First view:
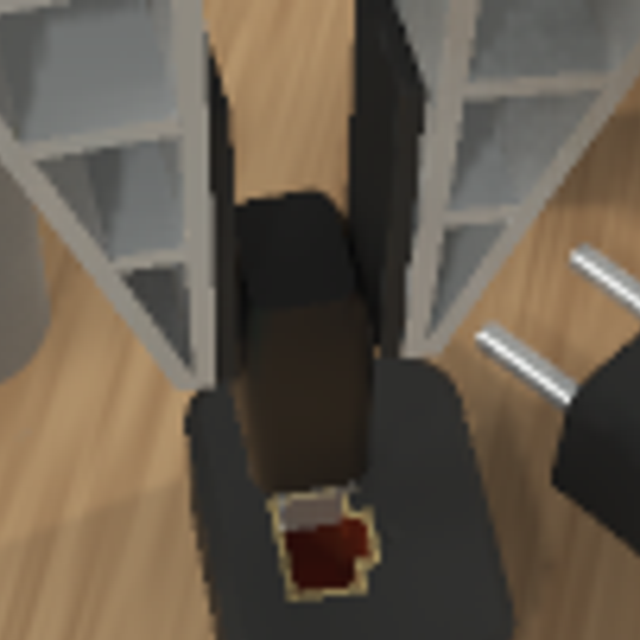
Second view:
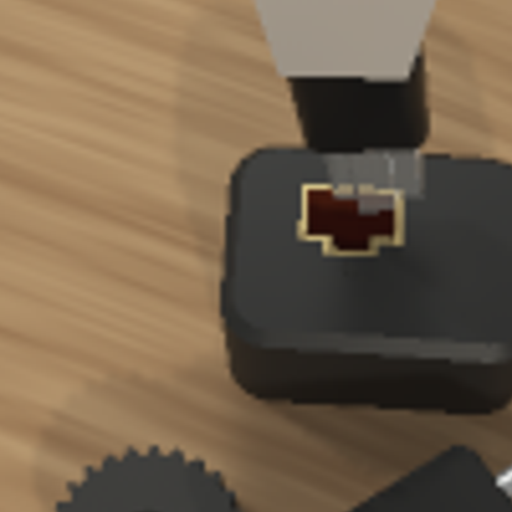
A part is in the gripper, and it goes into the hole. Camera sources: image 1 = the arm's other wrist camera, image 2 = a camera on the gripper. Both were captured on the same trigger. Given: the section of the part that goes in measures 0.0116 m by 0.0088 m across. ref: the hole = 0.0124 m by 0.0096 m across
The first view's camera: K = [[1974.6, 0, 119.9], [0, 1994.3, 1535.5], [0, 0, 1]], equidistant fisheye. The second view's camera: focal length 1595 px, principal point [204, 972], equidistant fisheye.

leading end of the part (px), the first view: [302, 481]
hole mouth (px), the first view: [317, 543]
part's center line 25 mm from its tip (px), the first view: [298, 384]
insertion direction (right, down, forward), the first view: [0.07, 0.02, 1.00]
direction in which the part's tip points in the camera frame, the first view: [0.10, -0.12, 0.99]
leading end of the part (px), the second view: [378, 178]
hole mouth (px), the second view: [351, 214]
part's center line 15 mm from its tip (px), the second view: [366, 116]
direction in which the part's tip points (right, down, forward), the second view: [0.20, 0.08, 0.98]
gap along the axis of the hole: 8.7 mm
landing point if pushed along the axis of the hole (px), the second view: [376, 208]
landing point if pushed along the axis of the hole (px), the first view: [301, 520]
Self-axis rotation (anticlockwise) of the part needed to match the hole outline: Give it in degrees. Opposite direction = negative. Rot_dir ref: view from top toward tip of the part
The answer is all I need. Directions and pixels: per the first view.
-2
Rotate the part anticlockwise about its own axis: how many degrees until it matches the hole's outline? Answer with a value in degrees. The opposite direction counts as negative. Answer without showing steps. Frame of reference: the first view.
-2
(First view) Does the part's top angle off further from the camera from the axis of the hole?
no
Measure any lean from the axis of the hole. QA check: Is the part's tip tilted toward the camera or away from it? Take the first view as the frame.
The tip is tilted 8° away from the camera.
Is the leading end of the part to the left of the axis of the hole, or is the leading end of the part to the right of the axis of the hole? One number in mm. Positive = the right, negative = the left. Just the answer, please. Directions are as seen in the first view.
-1.9
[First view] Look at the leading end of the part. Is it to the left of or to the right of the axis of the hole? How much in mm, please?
left, 1.9 mm
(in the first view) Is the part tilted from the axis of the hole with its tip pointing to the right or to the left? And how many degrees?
right, 1°
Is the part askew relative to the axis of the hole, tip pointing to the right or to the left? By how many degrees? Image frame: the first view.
right, 1°
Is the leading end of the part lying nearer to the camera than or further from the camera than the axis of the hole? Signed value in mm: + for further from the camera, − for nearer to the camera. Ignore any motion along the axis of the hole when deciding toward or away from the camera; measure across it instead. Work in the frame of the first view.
+3.1
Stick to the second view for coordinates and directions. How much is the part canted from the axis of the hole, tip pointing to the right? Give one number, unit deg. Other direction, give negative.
+8
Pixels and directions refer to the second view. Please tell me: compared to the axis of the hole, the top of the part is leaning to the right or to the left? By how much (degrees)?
left, 8°
